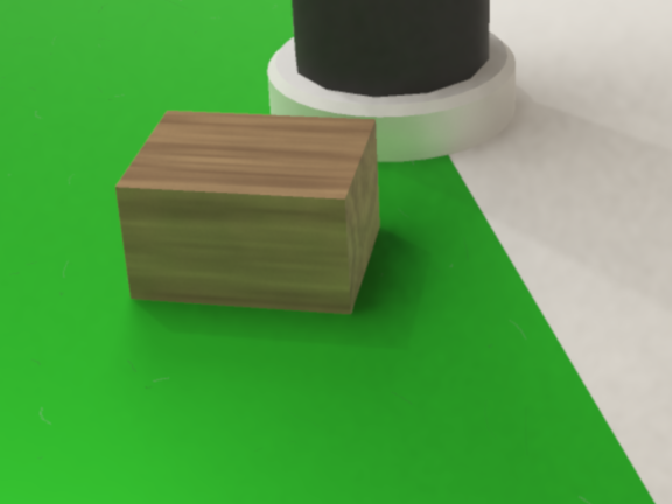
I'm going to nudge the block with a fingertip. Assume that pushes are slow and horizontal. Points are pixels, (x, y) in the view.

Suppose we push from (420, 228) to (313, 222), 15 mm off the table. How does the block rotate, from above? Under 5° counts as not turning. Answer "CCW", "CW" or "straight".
straight
